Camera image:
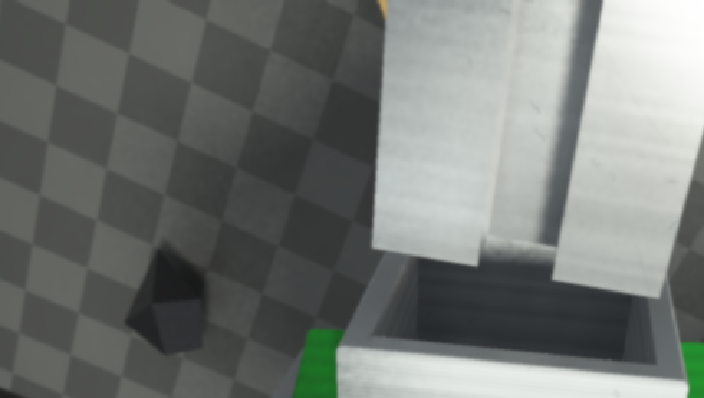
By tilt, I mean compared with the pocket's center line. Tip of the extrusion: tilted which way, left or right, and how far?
4° to the left

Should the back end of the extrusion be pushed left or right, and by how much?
Left, 4°

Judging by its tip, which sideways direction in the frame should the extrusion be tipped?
Right

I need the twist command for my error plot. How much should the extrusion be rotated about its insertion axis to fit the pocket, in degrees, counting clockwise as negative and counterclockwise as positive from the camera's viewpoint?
2°

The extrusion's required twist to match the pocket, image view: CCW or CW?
CCW

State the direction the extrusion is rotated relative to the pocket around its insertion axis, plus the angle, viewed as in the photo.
clockwise, 2°
